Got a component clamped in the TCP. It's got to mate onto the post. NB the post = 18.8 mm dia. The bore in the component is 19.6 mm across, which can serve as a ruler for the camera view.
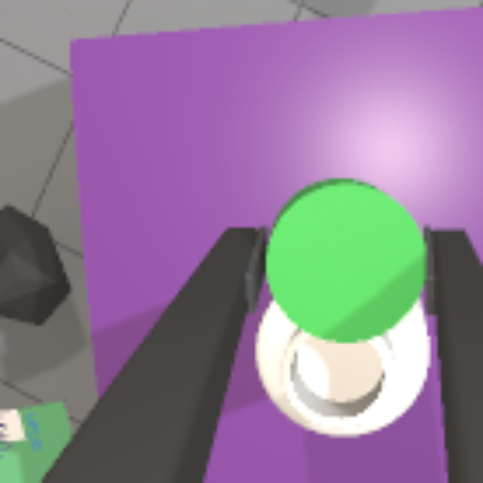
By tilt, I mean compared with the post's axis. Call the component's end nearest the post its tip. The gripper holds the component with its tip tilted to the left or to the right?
The tip is tilted to the left.
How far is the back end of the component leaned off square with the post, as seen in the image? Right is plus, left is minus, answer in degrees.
5.5°
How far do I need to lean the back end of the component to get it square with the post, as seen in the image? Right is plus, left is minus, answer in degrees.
-5.5°
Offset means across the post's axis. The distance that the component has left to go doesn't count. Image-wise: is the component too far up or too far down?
Too far up
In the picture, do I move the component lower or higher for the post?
Move it lower in the picture.
